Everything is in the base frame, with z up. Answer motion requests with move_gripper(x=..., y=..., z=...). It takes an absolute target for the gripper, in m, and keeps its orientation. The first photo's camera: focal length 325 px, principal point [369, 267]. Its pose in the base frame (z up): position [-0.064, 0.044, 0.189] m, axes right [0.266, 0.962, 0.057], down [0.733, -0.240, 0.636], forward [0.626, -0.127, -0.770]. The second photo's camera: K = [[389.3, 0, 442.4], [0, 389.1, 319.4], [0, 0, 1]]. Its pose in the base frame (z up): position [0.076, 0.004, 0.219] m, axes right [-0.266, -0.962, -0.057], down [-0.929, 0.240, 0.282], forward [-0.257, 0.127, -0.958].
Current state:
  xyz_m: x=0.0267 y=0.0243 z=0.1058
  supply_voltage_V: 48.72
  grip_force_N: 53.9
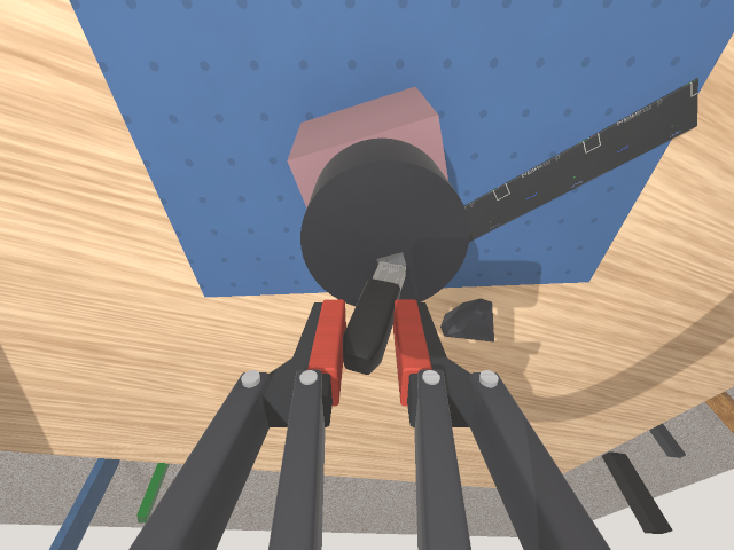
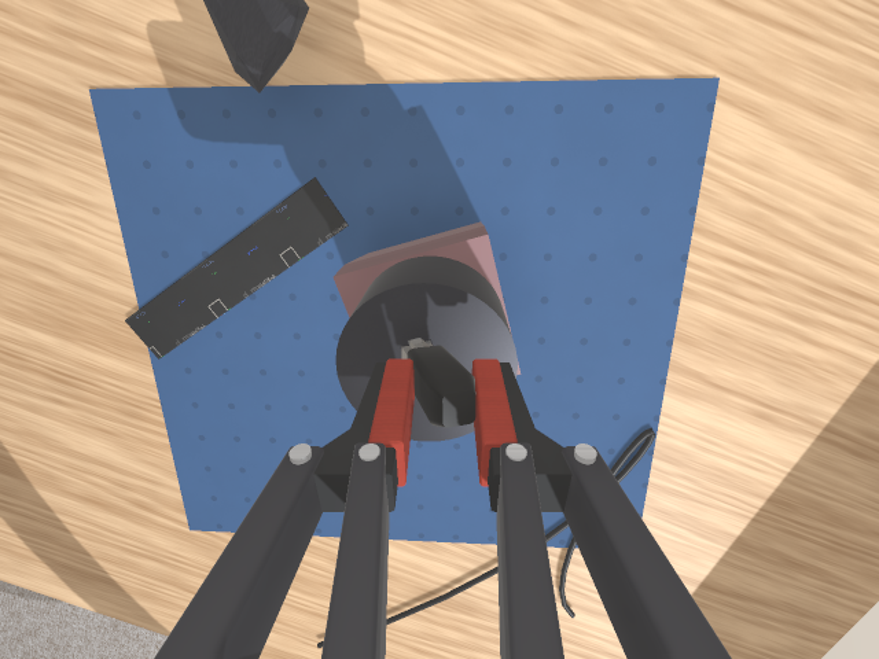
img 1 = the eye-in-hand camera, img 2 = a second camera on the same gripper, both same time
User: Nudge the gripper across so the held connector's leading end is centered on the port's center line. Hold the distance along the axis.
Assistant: move_gripper(x=0.0253, y=0.0243, z=0.1056)
